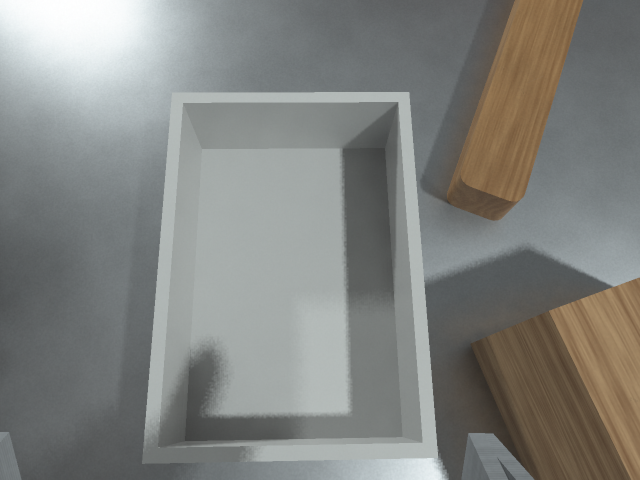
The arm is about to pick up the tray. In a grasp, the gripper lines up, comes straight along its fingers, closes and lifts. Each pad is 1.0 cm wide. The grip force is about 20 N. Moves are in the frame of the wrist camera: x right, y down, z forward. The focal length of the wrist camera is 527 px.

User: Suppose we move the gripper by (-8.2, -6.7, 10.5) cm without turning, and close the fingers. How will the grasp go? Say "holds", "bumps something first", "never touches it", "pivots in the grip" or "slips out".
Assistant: never touches it

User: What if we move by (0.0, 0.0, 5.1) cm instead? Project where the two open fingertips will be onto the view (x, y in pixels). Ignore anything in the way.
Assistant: (135, 371) and (408, 372)
